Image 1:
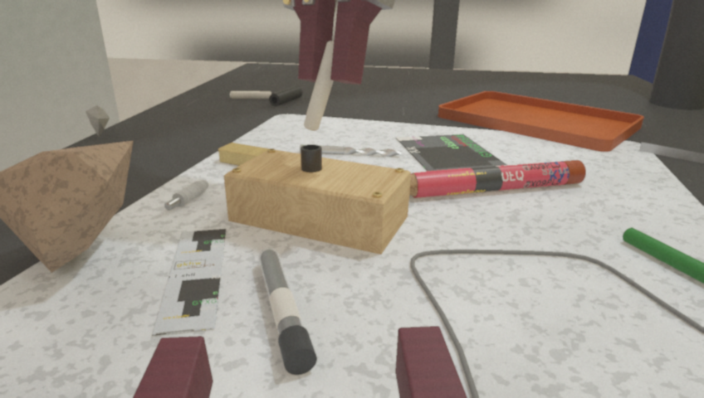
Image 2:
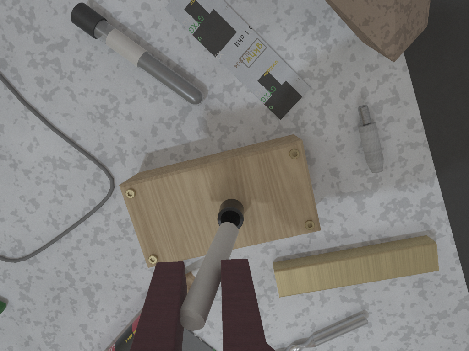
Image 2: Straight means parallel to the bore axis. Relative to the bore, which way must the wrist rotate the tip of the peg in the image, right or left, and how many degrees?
Left, 10 degrees
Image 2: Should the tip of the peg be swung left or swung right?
It should be swung left.
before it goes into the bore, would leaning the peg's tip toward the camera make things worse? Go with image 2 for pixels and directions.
yes
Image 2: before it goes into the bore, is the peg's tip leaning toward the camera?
yes
